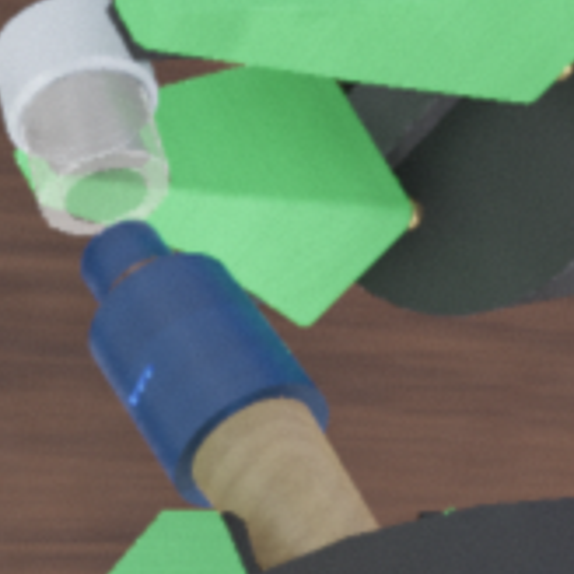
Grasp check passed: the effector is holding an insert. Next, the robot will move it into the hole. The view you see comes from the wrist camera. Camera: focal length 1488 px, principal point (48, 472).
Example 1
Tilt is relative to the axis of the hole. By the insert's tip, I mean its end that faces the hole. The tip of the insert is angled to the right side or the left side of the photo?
It is angled to the left side.
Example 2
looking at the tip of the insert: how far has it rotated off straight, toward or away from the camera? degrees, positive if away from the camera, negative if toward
+10°
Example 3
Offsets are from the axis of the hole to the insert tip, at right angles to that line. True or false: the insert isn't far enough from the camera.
True
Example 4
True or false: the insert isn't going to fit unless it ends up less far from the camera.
False
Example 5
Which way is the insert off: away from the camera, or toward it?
toward
